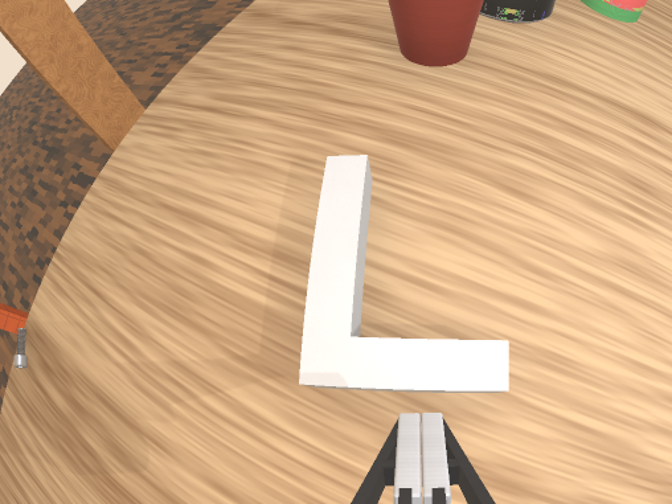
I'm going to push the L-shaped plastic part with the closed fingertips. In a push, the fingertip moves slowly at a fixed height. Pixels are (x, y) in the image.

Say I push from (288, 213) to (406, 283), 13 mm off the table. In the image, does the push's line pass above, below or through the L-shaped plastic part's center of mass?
Above it

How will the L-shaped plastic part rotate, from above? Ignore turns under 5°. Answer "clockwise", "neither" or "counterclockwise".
clockwise
